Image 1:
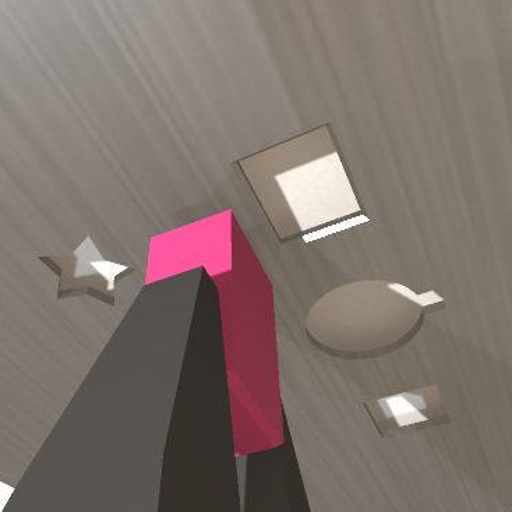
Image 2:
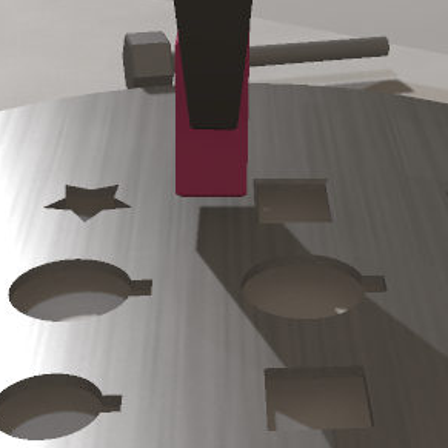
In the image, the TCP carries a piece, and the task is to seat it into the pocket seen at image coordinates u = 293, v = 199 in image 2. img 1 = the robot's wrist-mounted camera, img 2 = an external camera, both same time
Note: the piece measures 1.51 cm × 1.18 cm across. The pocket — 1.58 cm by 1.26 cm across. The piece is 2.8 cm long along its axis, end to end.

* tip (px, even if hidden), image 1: [213, 258]
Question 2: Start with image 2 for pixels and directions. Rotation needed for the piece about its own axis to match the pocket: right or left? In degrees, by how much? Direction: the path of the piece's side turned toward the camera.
right, 2 deg
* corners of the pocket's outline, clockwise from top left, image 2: [257, 180], [325, 180], [332, 220], [259, 221]
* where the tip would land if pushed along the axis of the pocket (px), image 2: [212, 204]
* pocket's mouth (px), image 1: [302, 192]
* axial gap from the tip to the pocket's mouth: 5 mm
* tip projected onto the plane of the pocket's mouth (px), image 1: [214, 235]
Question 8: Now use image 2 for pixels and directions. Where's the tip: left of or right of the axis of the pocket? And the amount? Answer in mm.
left, 14 mm
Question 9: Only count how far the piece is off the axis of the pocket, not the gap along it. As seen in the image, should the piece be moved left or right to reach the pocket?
Right
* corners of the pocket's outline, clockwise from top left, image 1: [236, 165], [326, 128], [363, 218], [281, 247]
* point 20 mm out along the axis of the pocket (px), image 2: [297, 96]
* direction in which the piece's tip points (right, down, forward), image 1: [0.00, -0.73, 0.68]
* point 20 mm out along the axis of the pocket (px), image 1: [316, 295]
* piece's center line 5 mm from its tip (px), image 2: [213, 153]
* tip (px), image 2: [212, 179]
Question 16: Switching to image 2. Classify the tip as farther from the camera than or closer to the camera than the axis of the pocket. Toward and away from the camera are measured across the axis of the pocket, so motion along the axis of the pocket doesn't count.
closer
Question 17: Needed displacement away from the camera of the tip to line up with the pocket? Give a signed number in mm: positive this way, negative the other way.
+2
